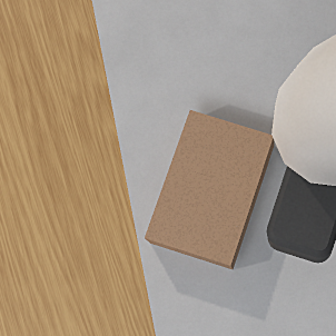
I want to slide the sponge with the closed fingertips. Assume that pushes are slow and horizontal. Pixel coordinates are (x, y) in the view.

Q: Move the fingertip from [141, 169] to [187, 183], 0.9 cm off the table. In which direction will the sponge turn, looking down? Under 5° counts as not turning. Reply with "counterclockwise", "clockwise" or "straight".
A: straight

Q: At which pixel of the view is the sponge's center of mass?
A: [211, 189]
